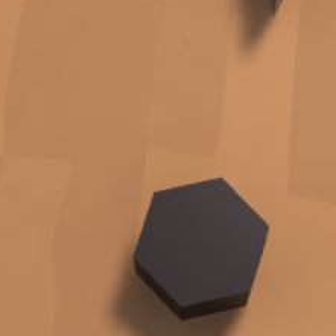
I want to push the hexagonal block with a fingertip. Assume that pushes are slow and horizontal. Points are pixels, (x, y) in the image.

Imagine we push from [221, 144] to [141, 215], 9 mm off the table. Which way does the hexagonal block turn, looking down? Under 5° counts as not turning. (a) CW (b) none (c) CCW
c
